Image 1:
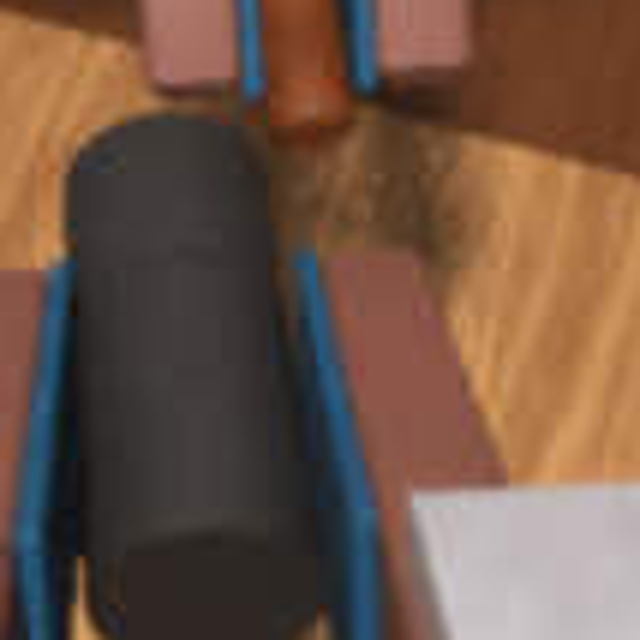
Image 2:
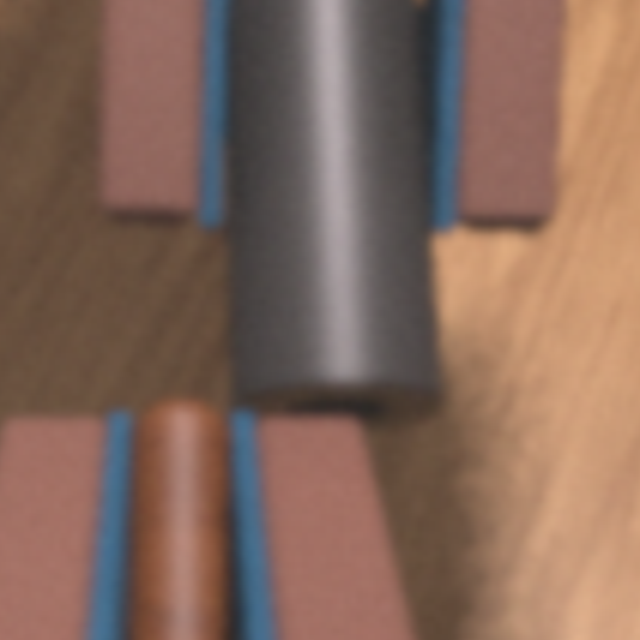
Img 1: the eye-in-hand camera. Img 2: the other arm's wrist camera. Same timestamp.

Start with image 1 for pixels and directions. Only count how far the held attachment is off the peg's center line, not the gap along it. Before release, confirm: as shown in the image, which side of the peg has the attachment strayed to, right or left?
Left
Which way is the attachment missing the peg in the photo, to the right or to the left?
It's missing it to the left.
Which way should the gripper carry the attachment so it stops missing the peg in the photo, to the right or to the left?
It should carry it to the right.
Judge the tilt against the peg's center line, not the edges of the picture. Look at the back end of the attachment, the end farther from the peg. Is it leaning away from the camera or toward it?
Toward it
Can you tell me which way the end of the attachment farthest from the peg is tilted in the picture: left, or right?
Right
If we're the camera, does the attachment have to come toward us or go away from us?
toward us
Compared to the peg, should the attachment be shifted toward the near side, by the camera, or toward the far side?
Toward the near side, 2.5 mm.
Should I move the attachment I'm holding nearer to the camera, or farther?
I should move it nearer.
